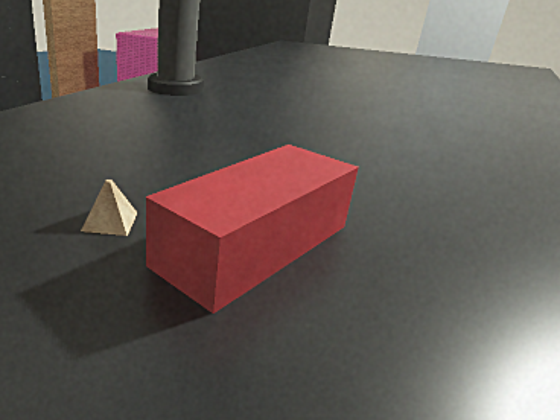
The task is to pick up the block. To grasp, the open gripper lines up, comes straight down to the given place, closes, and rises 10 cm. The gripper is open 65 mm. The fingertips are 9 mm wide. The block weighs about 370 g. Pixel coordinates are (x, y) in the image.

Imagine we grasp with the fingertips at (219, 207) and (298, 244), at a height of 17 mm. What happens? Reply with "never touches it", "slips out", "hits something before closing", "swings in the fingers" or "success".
success
